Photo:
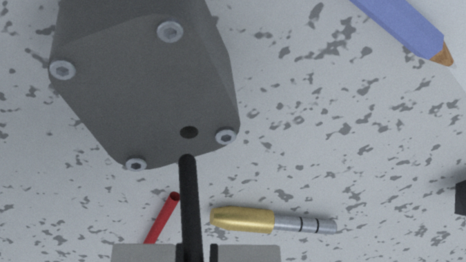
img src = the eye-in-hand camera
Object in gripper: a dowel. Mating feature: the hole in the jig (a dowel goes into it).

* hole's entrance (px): (189, 132)
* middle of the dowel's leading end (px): (186, 155)
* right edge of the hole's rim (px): (198, 131)
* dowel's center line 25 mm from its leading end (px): (192, 240)
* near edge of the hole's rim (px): (188, 125)
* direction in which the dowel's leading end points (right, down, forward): [-0.10, -0.73, 0.67]
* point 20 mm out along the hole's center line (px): (193, 190)
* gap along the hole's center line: 10.9 mm
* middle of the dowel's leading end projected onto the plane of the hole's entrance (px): (184, 125)
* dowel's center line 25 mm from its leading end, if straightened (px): (192, 240)
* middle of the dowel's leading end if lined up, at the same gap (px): (191, 163)
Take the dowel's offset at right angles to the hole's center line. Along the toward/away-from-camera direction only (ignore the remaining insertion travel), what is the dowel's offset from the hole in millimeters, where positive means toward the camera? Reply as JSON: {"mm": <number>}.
{"mm": 2.9}
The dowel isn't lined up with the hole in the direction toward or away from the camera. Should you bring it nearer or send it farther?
Farther
